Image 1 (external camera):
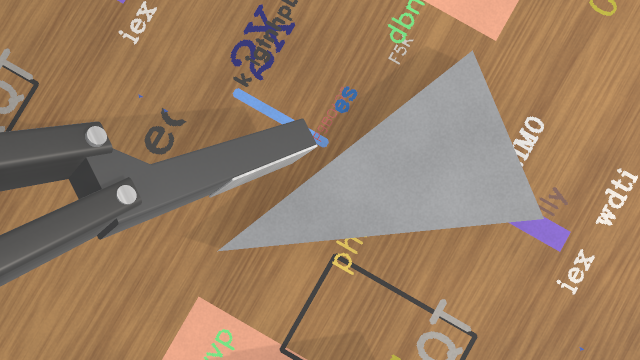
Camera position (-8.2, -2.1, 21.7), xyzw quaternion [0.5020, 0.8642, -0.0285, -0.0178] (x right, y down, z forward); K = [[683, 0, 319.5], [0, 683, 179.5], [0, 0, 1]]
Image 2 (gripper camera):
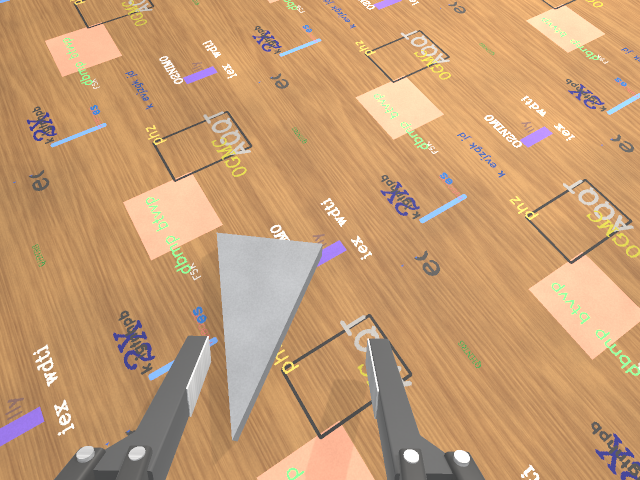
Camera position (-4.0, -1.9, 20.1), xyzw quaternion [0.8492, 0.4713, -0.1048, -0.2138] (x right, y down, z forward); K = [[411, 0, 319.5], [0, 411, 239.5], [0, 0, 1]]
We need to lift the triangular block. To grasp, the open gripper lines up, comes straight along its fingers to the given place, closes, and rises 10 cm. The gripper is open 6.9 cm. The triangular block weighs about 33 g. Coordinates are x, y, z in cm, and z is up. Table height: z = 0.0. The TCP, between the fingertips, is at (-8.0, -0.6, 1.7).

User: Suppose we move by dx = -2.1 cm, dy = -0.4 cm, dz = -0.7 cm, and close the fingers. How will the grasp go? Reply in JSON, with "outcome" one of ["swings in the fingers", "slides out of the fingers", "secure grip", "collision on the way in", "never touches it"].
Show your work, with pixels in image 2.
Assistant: Open fingertips: (185, 319) and (331, 321)
Their height above the table: 1.0 cm
Way in: clear.
The fingers overlap it by 1.5 cm from their tips.
Width at the pads: 3.1 cm
Once gripped, the pads press on it about 20° from head-on.
Weight: about 33 g
Center of mass: (260, 300)
The pads can hold that.
Answer: {"outcome": "secure grip"}

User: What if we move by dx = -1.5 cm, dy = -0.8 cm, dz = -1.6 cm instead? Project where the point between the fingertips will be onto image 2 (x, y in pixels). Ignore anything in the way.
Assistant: (259, 339)

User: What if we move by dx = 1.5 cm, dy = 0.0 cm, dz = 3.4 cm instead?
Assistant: (305, 364)

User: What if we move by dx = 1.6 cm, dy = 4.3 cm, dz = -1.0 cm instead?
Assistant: (383, 335)

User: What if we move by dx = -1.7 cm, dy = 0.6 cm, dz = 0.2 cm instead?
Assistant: (280, 310)
